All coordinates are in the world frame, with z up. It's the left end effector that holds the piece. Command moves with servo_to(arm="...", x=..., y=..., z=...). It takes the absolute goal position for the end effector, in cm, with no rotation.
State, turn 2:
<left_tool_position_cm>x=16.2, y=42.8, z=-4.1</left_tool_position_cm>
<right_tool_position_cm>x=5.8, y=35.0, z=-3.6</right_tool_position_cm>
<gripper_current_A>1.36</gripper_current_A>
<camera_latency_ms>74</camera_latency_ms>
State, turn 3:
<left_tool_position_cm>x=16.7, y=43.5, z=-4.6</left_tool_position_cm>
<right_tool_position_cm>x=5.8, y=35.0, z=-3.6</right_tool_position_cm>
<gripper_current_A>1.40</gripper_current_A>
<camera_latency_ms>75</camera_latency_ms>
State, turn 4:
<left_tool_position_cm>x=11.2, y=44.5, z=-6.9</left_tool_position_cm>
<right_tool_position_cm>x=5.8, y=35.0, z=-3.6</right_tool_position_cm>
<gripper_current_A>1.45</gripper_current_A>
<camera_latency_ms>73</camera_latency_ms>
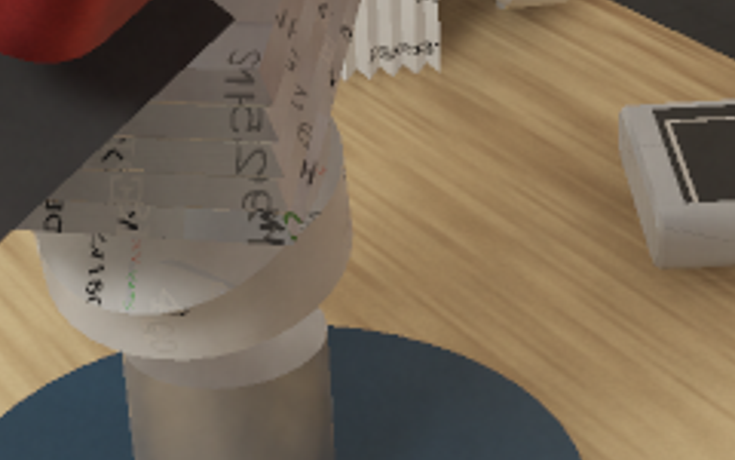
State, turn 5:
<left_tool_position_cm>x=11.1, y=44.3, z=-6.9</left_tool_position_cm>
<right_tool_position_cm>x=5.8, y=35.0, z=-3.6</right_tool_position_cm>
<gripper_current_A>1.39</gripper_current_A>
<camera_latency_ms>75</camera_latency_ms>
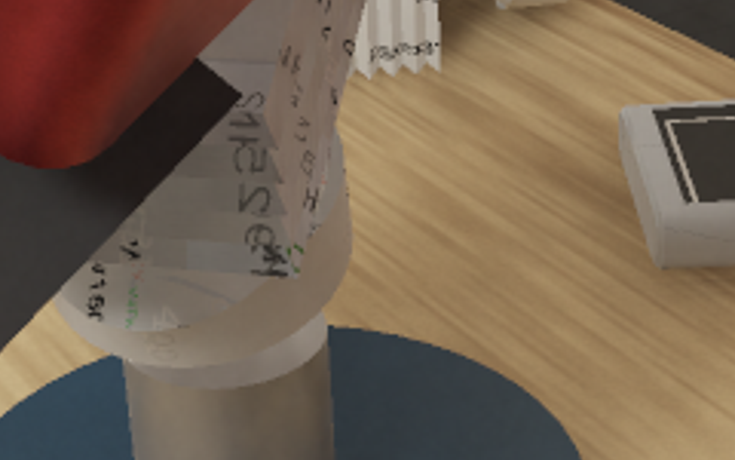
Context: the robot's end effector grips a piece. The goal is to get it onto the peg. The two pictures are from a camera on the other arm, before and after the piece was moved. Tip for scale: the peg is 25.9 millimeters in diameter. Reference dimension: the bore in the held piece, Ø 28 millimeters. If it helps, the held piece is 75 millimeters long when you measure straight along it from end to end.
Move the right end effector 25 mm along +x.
servo_to(arm="right", x=8.3, y=35.0, z=-3.6)
